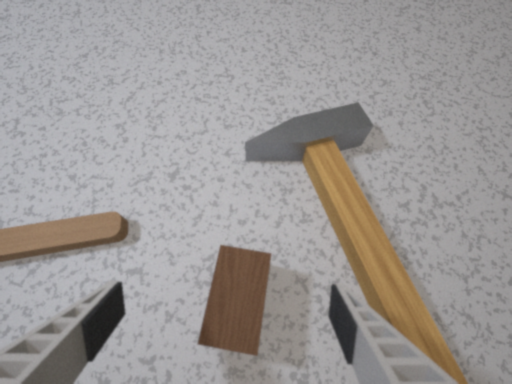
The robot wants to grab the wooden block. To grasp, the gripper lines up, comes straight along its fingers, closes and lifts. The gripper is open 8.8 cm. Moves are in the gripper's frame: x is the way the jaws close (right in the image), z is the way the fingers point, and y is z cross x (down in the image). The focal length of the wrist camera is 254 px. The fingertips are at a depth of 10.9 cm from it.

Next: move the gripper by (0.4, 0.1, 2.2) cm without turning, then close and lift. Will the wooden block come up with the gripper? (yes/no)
no

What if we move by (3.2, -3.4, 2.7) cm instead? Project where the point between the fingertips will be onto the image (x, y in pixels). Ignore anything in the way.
(296, 206)

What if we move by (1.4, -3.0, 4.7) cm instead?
(258, 203)

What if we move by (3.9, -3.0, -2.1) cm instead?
(341, 259)
